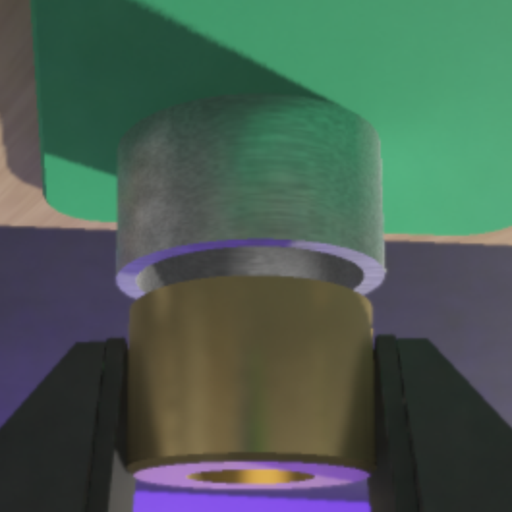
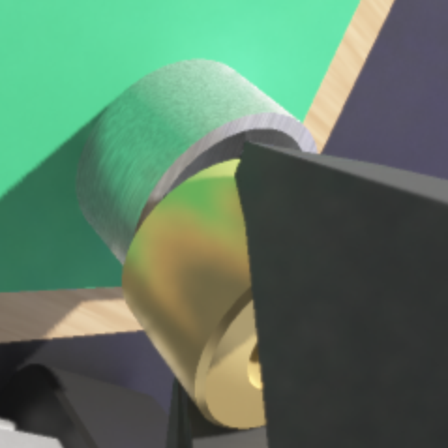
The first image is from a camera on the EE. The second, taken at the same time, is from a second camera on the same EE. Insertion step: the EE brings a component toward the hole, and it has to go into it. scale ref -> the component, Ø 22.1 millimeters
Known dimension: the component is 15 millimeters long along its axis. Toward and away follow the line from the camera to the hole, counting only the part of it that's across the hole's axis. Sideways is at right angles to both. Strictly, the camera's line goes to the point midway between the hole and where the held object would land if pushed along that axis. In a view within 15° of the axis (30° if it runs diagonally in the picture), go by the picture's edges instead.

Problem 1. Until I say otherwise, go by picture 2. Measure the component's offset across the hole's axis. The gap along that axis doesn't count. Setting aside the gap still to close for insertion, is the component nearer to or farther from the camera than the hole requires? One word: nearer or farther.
nearer
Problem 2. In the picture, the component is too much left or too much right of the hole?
Too much left
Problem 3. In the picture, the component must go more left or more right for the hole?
More right
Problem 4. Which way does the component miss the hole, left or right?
left
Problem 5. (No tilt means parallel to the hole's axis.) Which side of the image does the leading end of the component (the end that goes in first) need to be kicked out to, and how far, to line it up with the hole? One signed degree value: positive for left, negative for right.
2°
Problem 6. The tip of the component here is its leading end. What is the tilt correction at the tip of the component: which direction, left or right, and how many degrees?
Left, 2°
